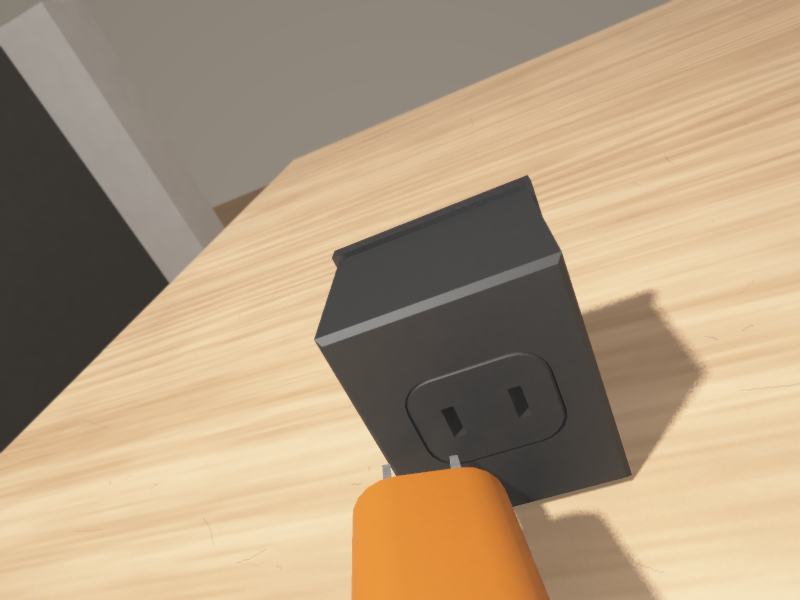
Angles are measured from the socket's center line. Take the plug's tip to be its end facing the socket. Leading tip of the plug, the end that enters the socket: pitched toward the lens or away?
Away
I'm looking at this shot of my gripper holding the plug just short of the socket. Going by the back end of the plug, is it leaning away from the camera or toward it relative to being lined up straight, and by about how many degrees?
Toward the camera, 11°
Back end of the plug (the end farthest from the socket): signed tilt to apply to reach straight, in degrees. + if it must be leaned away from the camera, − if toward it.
11°
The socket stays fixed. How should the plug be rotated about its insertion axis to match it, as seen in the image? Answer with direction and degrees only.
counterclockwise 18 degrees
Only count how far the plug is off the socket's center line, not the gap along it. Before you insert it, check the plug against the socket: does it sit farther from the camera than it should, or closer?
Farther
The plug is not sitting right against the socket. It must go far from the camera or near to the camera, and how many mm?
Near to the camera, by 11.2 mm.
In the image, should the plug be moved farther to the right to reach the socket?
Yes
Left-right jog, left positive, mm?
-12.8 mm
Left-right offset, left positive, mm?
12.8 mm
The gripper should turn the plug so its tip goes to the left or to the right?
So the tip goes to the right.
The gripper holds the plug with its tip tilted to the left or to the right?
The tip is tilted to the left.
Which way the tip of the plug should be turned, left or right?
It should be turned to the right.
